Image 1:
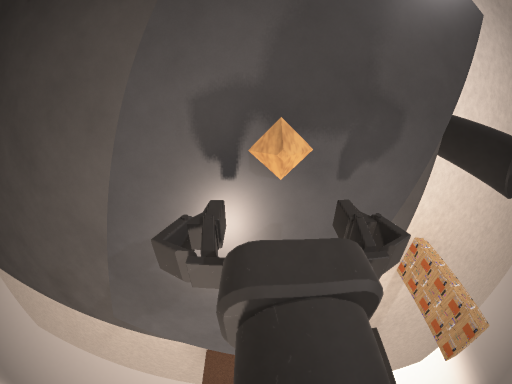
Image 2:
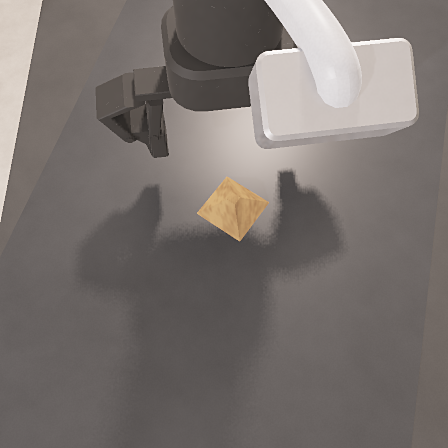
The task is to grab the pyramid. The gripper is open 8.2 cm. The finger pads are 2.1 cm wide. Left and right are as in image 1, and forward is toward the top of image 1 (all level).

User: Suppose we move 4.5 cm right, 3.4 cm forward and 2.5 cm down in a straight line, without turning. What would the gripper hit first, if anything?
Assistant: The pyramid
